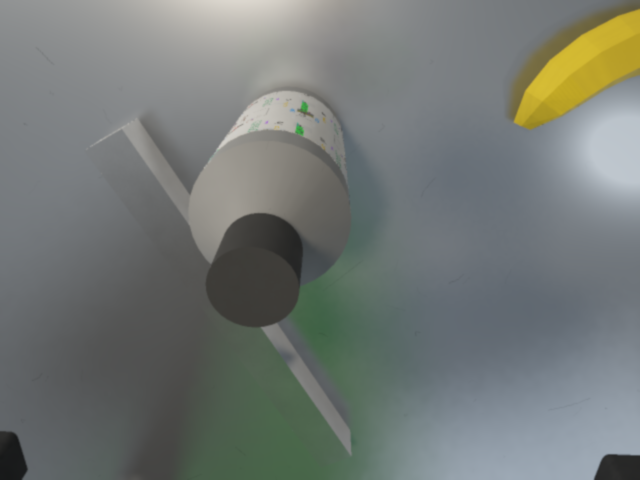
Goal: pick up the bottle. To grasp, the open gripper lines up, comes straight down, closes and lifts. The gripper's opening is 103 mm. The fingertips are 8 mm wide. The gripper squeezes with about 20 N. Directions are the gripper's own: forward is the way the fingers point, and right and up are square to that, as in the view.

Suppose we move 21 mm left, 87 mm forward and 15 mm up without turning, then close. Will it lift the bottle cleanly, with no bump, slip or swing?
No
